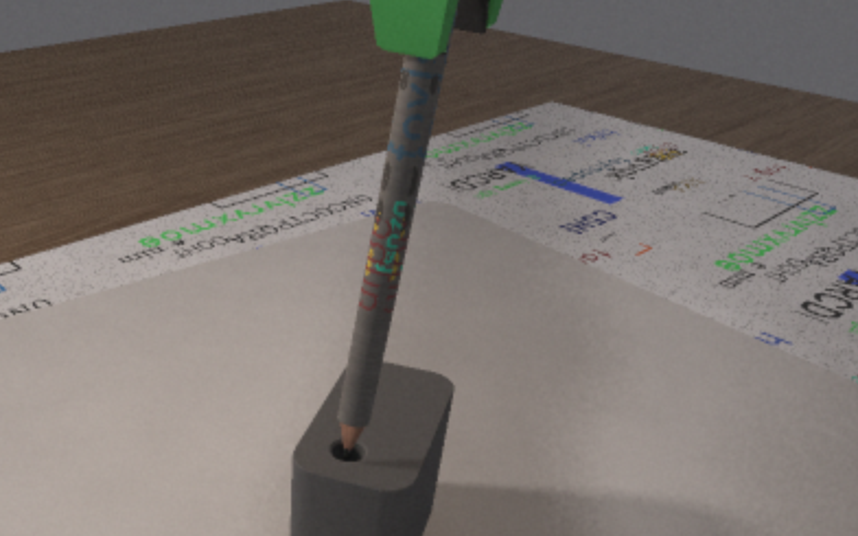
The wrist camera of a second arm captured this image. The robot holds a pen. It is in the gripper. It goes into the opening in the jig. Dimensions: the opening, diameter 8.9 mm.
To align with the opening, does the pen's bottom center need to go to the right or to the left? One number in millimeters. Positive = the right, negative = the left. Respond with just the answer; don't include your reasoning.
0
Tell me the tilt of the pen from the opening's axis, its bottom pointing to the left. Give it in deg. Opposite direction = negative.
5
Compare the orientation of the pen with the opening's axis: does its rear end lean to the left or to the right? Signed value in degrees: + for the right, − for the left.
5
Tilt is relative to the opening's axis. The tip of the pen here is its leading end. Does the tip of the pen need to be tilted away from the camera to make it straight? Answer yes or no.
yes
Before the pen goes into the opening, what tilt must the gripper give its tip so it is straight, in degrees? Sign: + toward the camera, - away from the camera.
-9°
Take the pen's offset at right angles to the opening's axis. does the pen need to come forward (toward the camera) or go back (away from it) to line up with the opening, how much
back, 5 mm
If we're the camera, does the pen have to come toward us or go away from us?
away from us
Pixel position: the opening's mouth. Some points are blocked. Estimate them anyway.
(348, 449)
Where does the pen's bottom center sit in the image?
(346, 455)
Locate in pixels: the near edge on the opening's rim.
(347, 460)
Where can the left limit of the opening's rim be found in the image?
(331, 448)
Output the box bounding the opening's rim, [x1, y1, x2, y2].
[331, 439, 365, 460]
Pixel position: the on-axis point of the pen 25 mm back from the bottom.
(364, 366)
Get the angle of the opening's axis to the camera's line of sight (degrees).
53
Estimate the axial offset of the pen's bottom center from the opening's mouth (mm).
2
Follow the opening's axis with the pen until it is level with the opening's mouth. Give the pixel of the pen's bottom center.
(345, 461)
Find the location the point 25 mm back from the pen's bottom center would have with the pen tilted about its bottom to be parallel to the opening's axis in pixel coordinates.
(353, 372)
